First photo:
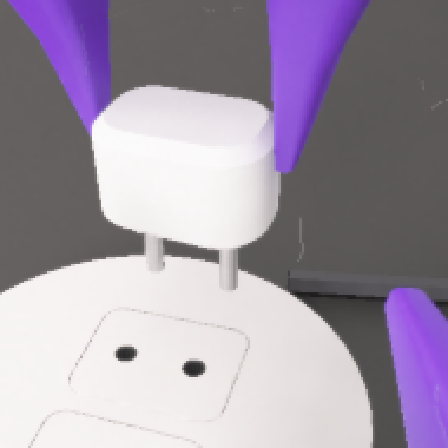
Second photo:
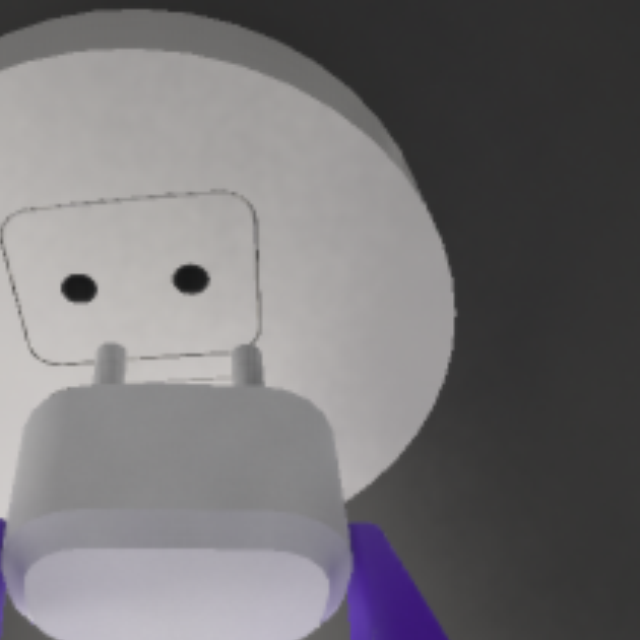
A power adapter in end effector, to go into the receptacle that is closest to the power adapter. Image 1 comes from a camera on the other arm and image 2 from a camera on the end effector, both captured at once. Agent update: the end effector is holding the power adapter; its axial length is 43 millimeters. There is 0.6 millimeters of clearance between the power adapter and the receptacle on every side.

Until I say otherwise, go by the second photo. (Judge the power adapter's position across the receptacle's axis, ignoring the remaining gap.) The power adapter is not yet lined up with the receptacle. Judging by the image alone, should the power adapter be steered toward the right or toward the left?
Toward the left
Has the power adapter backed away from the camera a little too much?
No
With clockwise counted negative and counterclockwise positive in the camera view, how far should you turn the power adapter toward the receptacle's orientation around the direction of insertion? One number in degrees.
+5.7°
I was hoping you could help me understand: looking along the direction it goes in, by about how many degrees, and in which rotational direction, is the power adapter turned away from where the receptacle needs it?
5.7° clockwise
